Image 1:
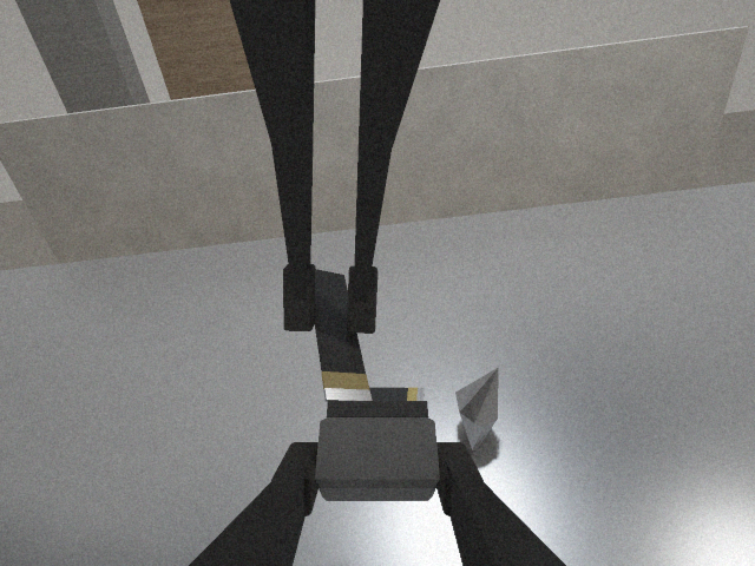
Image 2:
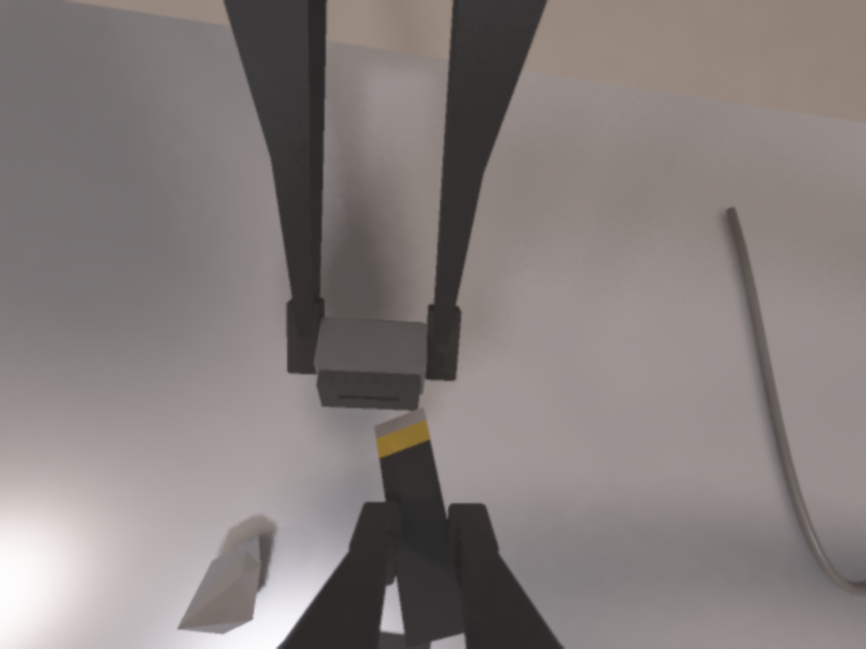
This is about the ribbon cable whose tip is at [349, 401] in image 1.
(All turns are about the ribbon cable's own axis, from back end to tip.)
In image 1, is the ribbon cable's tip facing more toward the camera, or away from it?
Toward

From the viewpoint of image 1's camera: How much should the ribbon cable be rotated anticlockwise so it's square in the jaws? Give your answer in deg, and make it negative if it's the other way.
26
